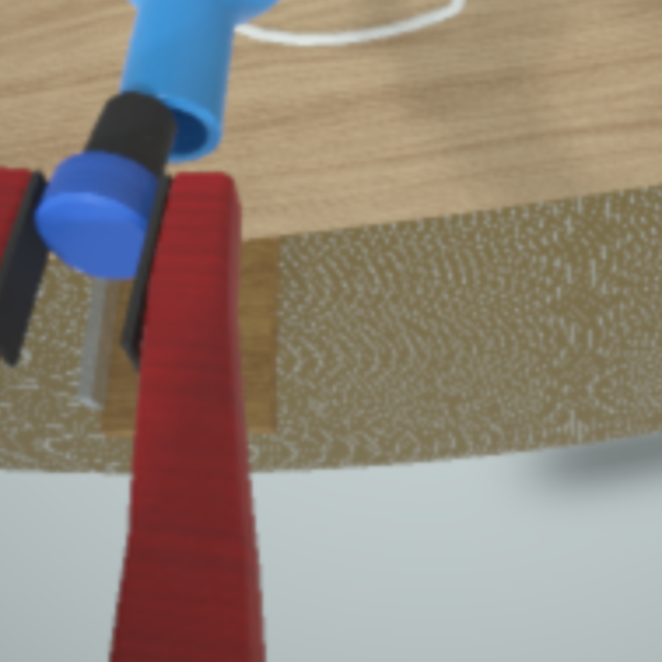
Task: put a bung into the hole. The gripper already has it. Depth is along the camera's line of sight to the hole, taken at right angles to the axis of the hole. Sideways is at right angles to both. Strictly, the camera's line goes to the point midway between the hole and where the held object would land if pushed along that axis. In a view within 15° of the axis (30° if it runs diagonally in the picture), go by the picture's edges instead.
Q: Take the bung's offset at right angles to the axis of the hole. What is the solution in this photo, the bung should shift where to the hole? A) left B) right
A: B

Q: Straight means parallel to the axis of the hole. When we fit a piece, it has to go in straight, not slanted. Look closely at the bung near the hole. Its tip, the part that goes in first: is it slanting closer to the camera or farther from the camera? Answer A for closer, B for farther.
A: B

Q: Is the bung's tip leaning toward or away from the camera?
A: It's leaning away from the camera.

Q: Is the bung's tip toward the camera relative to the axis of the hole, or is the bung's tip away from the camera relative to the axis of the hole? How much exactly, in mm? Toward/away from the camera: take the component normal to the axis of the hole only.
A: toward, 4 mm

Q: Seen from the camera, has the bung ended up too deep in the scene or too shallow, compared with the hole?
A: Too shallow

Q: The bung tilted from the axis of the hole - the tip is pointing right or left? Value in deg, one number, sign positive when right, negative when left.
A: 7

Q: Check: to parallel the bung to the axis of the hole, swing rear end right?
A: yes

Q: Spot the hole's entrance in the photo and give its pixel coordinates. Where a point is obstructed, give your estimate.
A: (166, 131)

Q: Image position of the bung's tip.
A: (139, 121)

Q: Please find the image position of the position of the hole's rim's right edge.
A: (208, 139)

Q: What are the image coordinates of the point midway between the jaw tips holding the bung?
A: (109, 191)

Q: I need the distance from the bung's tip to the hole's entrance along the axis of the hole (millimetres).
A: 2 mm

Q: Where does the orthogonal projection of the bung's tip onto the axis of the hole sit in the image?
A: (165, 138)

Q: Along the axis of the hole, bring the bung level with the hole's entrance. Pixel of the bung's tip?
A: (140, 114)
